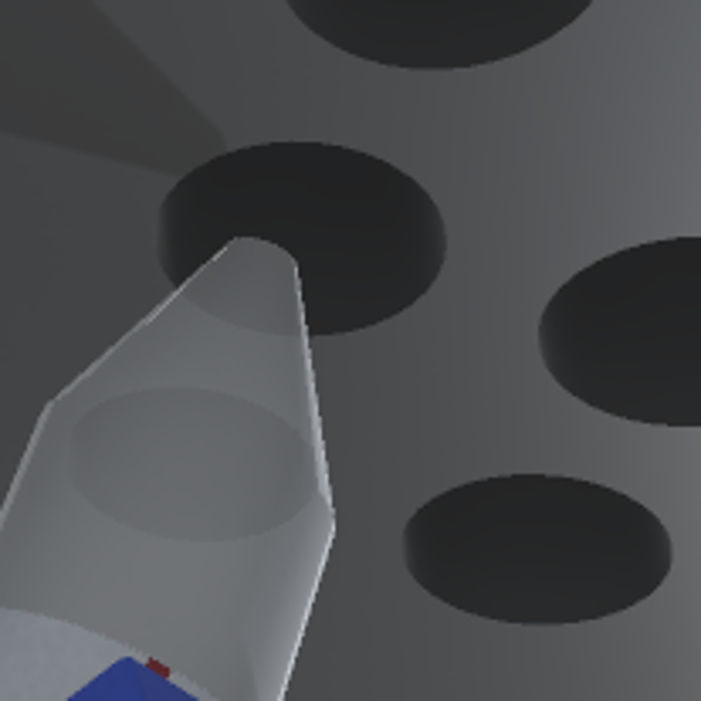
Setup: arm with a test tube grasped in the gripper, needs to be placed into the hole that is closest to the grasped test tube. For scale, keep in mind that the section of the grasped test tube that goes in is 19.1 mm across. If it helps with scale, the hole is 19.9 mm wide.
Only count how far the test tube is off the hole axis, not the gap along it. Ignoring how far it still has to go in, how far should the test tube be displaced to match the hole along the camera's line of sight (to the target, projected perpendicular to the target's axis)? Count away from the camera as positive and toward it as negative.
+3.4 mm

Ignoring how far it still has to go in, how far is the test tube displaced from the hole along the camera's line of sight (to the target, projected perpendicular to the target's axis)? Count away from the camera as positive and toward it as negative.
-3.4 mm

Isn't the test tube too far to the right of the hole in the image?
No

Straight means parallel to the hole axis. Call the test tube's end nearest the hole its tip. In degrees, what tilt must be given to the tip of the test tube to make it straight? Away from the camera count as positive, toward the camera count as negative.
+11°

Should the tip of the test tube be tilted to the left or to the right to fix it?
The tip should be tilted to the left.

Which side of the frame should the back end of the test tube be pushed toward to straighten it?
Right
